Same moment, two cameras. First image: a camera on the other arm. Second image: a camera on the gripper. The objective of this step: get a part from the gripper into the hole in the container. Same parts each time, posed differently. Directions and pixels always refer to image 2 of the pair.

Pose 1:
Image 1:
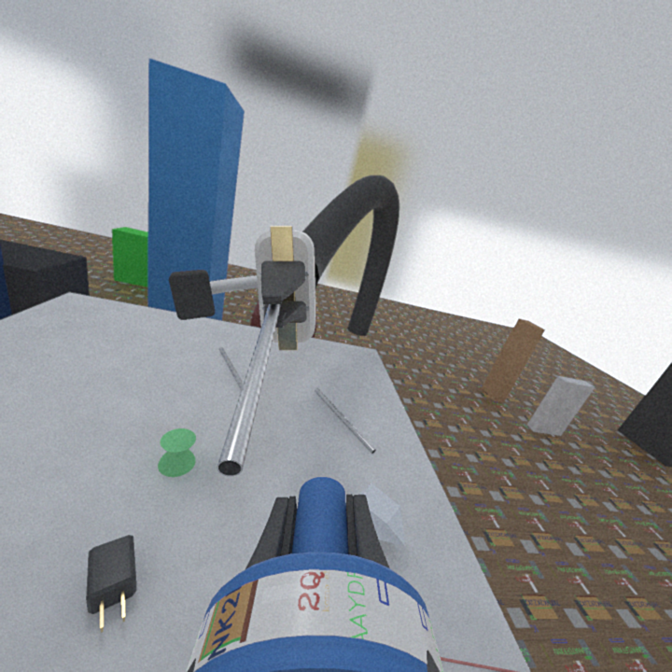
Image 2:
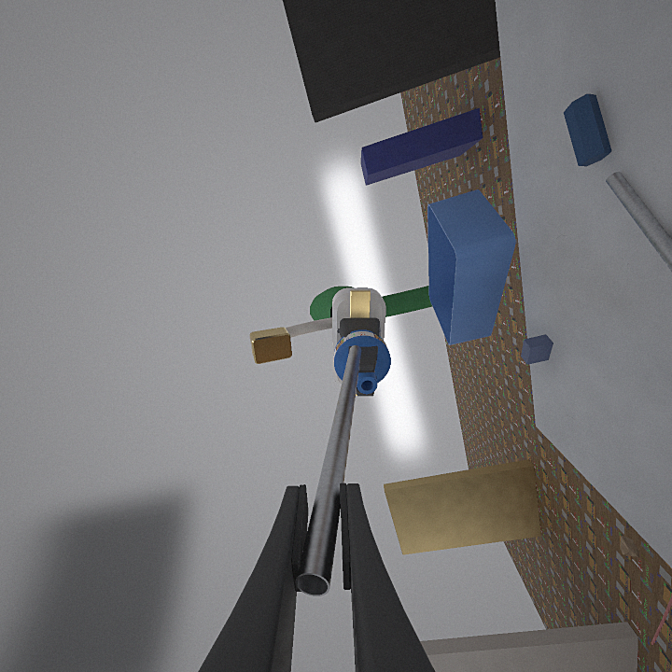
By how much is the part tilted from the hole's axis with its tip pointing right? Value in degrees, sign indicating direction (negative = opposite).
+7.7

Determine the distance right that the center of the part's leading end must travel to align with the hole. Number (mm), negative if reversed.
+4

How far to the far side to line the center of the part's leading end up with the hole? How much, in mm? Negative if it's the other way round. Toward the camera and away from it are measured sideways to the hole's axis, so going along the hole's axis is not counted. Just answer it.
+35
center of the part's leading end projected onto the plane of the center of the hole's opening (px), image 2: (355, 349)
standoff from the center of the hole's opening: 3 mm

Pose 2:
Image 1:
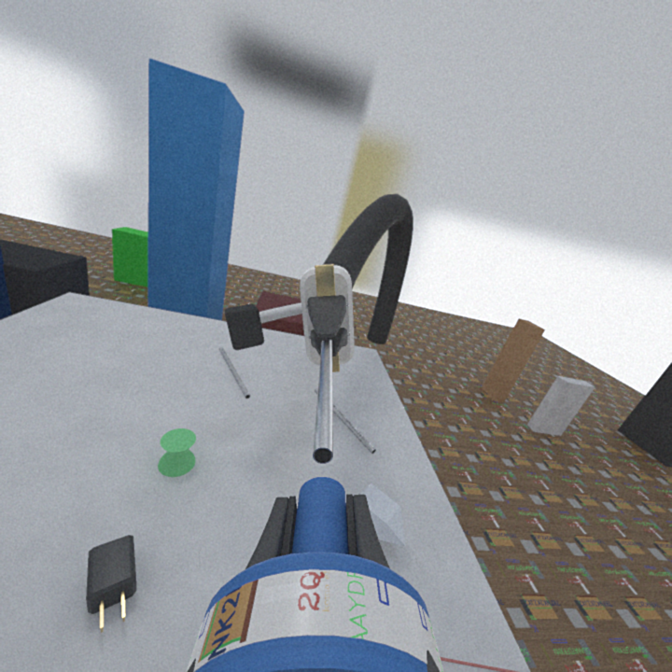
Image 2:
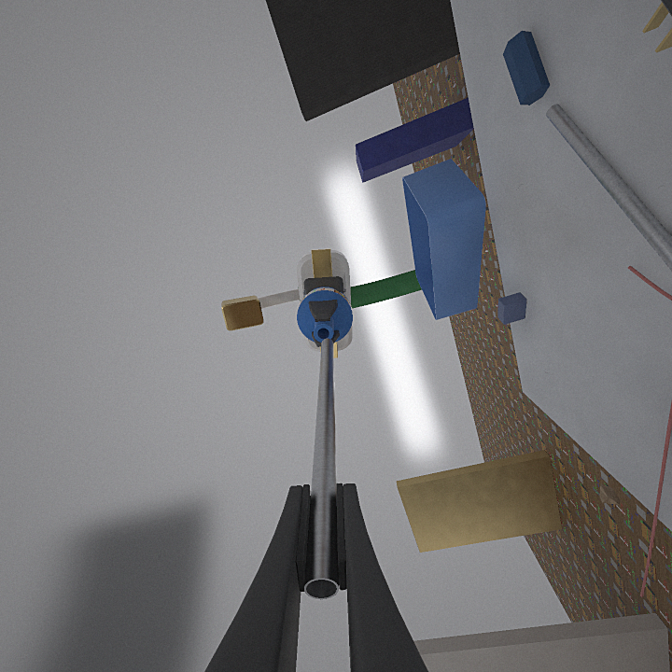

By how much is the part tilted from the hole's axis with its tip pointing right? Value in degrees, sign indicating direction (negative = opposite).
-0.6

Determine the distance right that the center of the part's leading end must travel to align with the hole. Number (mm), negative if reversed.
-4

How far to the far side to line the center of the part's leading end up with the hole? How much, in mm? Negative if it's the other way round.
+1
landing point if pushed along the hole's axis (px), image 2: (328, 332)
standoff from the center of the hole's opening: 24 mm

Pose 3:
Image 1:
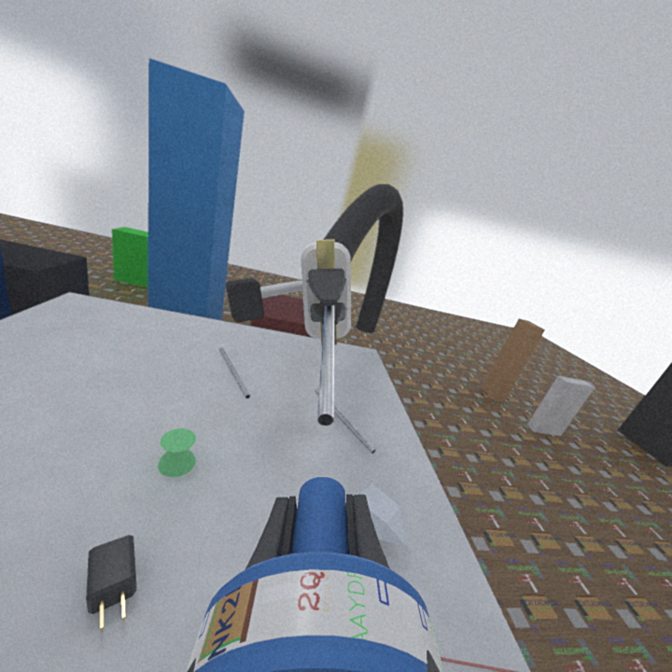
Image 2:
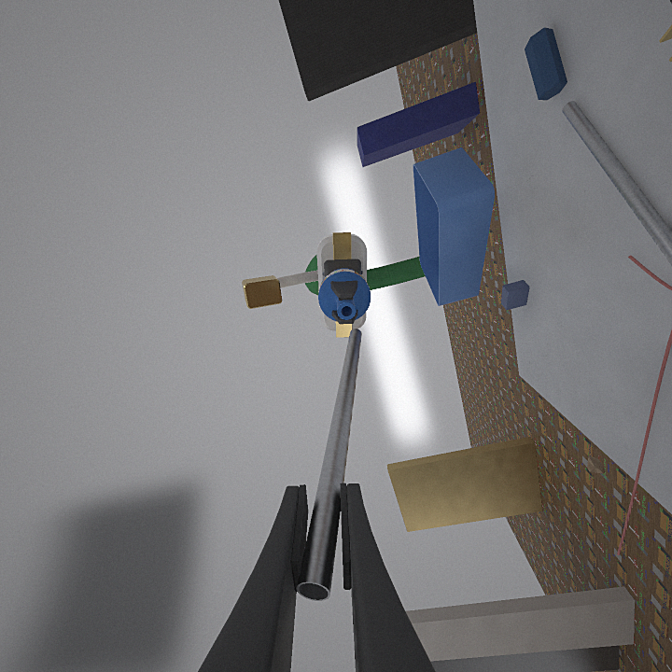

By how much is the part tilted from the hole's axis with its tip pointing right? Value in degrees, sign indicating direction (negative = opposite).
+8.6

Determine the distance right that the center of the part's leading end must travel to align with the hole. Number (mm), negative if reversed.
-4

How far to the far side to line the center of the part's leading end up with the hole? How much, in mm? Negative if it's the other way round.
-1
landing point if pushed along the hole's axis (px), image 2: (351, 311)
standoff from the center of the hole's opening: 50 mm

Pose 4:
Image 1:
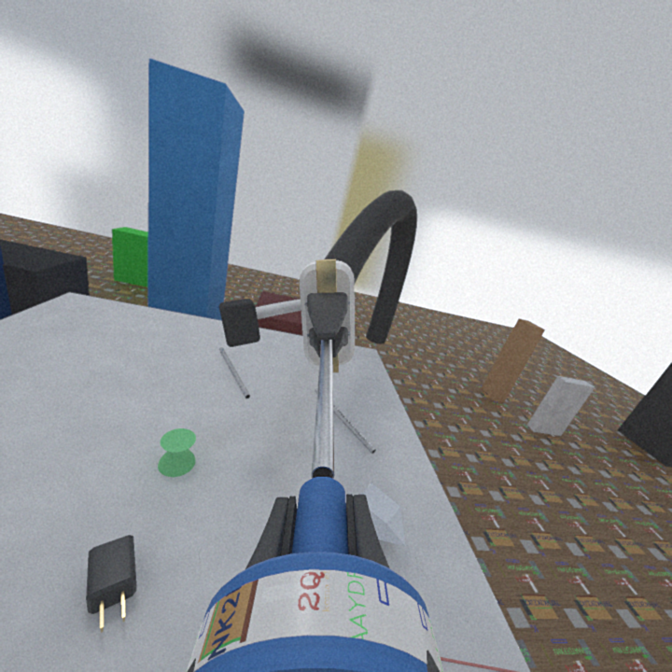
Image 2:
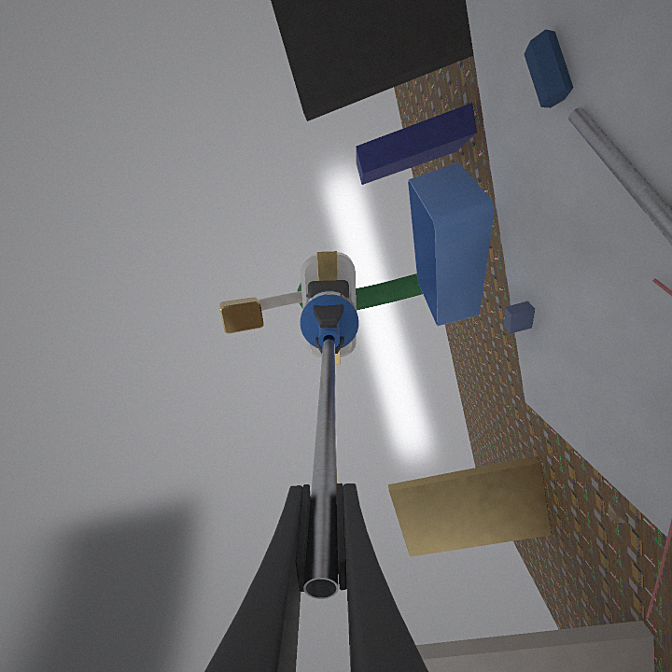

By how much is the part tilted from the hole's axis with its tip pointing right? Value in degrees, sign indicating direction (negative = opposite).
+0.2

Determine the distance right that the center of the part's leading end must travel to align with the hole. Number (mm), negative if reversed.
0

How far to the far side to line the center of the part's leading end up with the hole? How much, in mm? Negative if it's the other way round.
0
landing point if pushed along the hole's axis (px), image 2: (328, 340)
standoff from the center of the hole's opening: 8 mm

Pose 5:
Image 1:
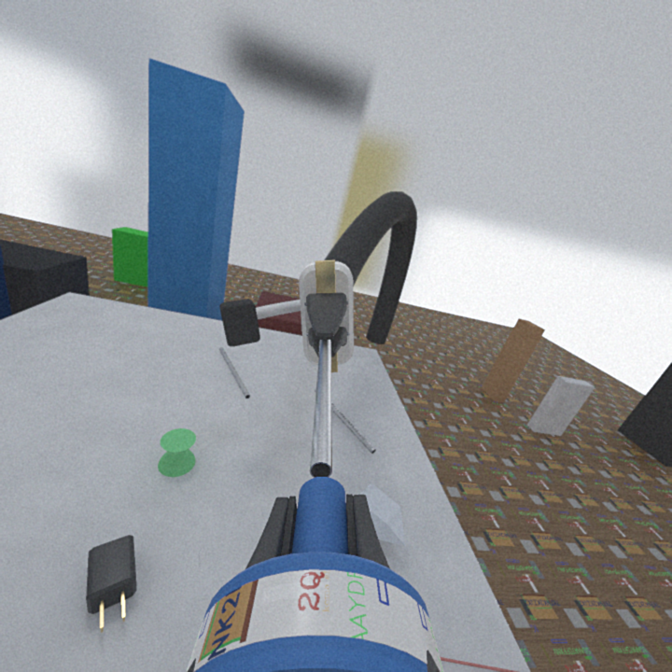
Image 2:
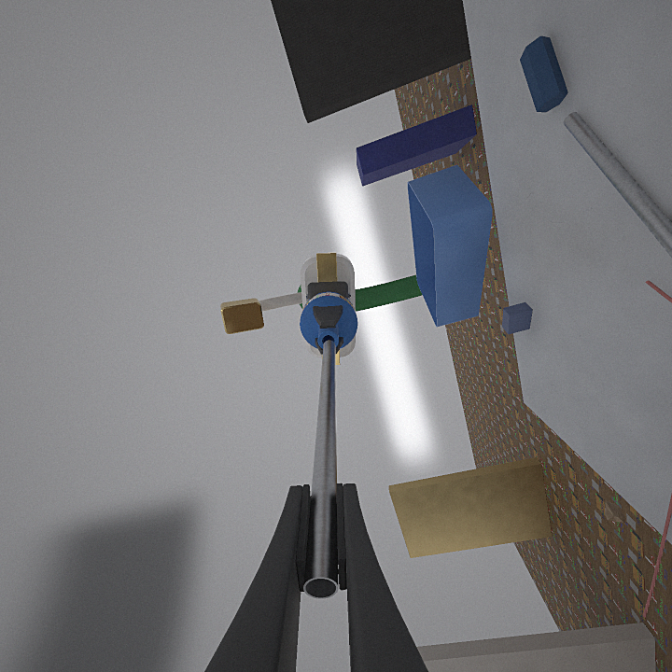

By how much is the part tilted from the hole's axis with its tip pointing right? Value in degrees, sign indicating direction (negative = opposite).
+0.3

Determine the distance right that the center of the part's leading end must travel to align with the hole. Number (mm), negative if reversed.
-1

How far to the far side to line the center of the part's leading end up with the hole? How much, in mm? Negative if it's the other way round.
+1
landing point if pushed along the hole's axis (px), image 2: (329, 339)
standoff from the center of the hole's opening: 12 mm
